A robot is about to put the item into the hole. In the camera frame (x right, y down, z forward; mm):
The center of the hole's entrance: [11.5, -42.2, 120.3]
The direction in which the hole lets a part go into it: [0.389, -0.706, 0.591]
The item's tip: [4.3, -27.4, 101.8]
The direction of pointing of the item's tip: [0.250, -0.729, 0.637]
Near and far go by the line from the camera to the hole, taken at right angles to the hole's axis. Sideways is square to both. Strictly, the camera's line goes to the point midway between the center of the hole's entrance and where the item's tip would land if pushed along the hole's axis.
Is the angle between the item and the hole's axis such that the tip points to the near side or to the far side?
Far side
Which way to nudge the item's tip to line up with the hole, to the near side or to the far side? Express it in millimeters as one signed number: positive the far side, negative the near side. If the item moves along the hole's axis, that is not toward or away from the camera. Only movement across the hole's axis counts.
+5.2
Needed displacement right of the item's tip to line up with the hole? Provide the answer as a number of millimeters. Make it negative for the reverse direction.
-0.1
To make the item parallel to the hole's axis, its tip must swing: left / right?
Right
